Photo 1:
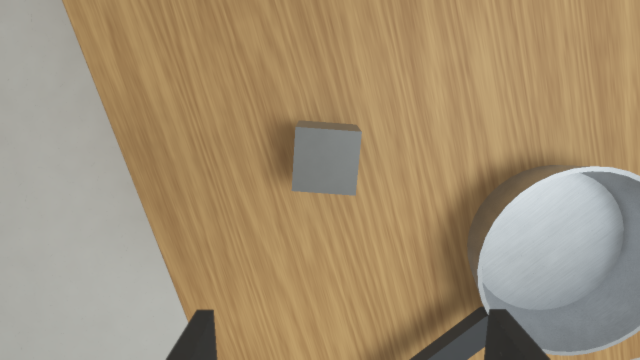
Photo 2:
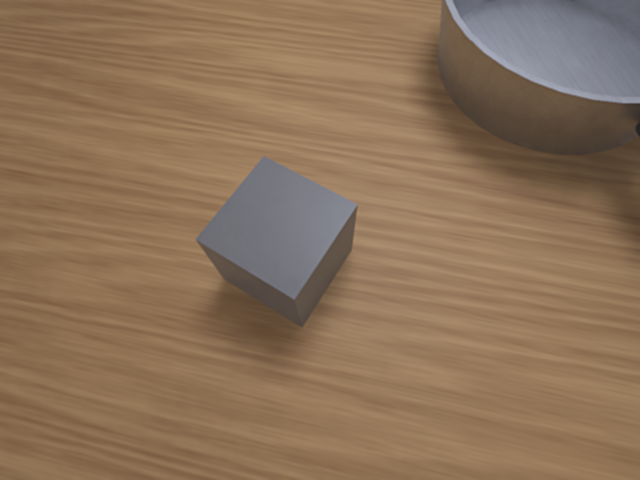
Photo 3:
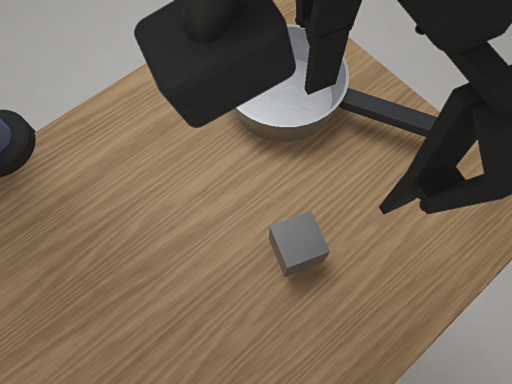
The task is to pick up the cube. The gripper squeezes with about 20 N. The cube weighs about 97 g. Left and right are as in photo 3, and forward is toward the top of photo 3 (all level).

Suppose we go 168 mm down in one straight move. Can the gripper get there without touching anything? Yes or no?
Yes
